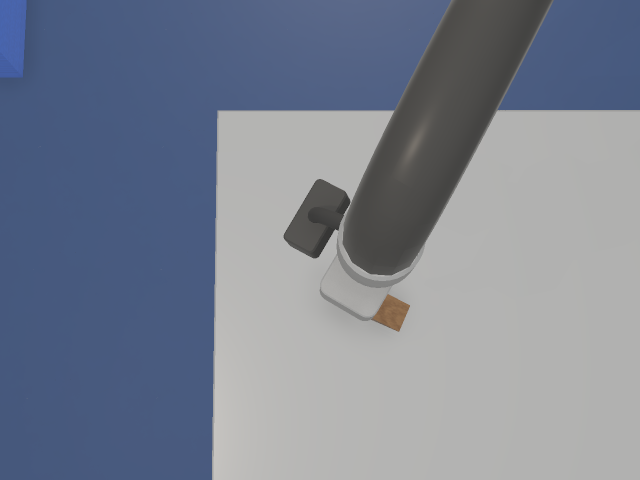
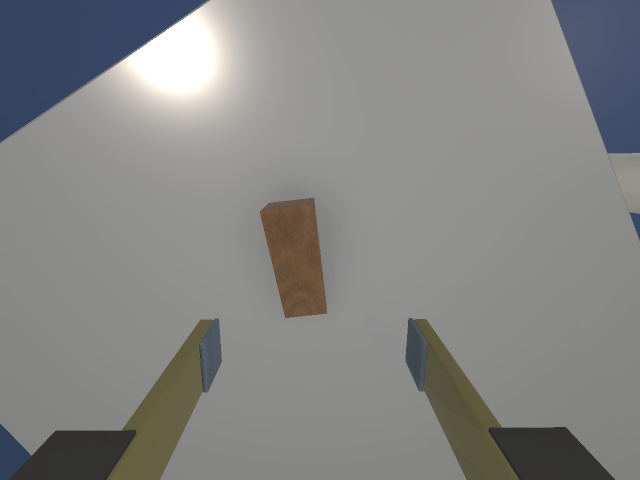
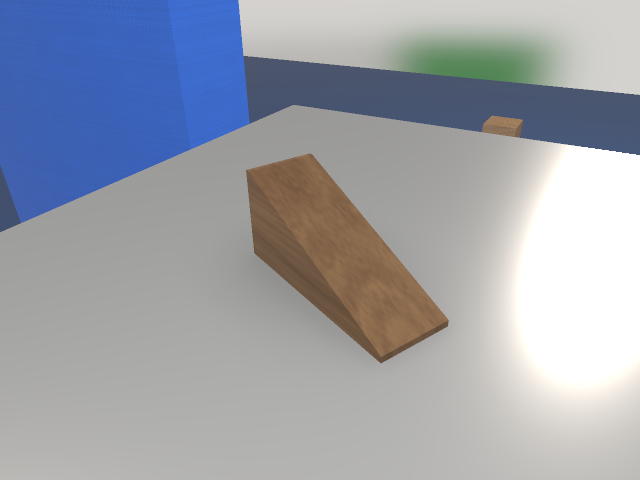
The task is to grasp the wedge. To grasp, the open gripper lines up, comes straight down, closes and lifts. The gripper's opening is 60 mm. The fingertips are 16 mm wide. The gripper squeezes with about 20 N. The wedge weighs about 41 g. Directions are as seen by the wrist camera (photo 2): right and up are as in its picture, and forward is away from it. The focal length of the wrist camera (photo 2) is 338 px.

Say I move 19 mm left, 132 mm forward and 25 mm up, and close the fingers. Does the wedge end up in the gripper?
Yes

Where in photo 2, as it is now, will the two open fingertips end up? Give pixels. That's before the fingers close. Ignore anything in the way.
(249, 249) and (333, 249)
